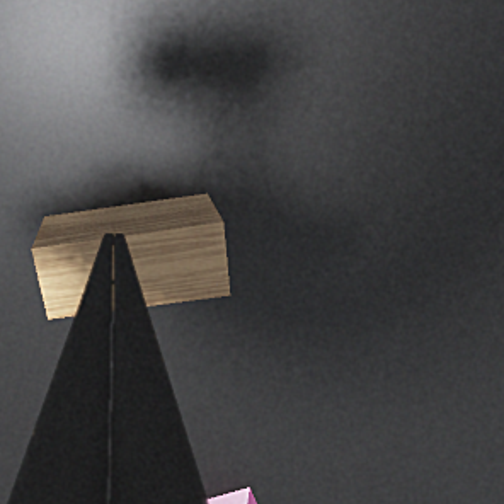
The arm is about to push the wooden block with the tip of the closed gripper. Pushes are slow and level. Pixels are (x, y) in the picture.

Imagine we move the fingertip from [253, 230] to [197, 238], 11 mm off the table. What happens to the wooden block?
It slides along with almost no turn.
